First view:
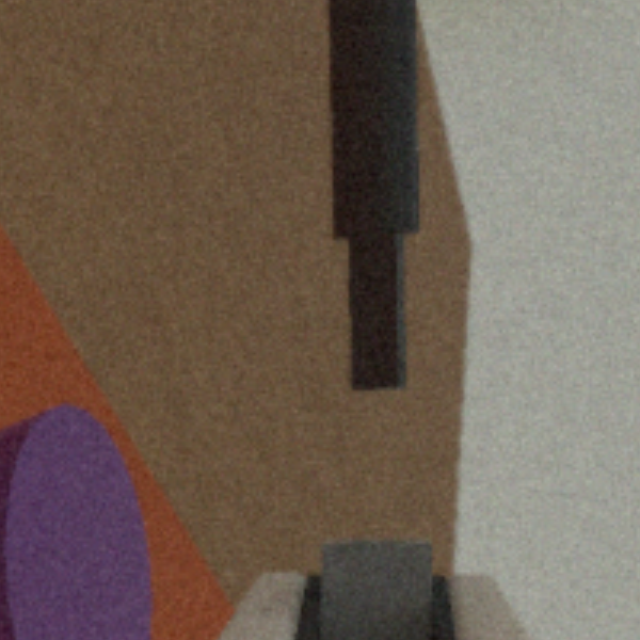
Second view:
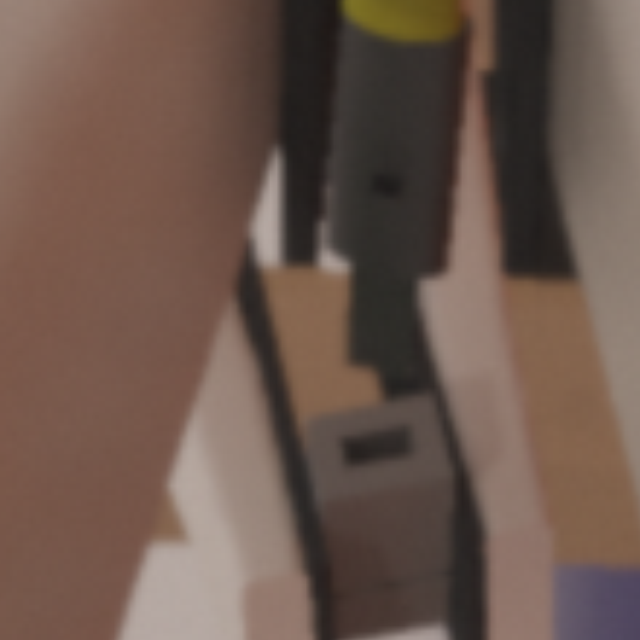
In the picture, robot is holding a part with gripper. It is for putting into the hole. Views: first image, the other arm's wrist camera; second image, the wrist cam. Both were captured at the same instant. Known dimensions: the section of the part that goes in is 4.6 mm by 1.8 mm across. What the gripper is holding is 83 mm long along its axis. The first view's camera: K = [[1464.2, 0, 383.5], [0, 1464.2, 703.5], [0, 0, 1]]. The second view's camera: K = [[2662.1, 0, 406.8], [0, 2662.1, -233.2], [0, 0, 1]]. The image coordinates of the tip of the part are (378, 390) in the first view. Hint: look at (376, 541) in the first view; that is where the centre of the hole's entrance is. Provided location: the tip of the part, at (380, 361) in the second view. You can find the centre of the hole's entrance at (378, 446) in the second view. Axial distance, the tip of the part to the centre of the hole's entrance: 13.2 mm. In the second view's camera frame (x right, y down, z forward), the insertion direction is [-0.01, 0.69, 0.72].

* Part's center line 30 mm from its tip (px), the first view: (372, 31)
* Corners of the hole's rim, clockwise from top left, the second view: (339, 438), (409, 424), (417, 454), (346, 468)
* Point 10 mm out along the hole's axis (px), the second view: (378, 372)
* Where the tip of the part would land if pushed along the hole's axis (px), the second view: (380, 459)
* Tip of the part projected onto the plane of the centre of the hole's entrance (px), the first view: (377, 540)
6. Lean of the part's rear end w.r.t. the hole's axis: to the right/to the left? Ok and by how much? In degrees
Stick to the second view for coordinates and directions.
Right, 2°
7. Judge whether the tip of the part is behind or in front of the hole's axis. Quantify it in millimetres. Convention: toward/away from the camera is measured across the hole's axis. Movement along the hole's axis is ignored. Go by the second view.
In front, 1.1 mm
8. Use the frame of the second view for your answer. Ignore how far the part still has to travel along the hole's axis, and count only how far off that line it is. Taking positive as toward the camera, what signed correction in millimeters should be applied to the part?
-1.1 mm
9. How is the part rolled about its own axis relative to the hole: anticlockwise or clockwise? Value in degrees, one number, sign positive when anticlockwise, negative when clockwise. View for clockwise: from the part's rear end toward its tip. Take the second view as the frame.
-25
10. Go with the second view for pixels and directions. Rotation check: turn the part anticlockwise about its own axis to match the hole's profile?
Yes
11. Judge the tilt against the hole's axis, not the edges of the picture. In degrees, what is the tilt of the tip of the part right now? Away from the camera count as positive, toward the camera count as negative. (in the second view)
+2°
